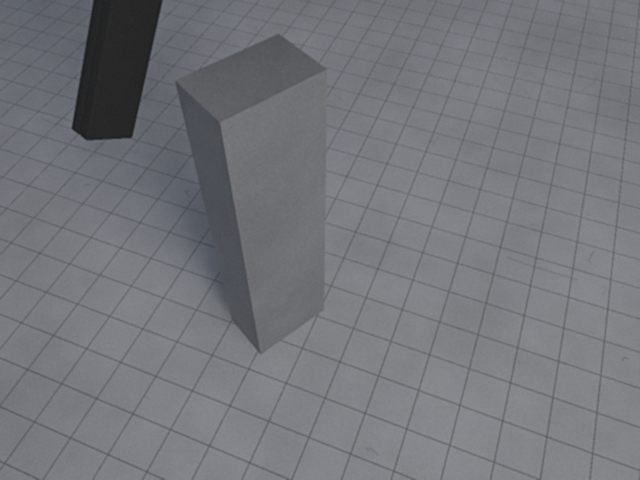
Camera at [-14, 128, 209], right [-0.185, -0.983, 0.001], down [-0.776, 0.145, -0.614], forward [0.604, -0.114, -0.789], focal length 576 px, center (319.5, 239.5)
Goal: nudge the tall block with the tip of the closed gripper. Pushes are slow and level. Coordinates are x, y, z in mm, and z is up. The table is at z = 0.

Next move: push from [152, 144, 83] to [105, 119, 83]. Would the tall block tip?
Yes.

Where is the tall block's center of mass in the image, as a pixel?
[268, 223]
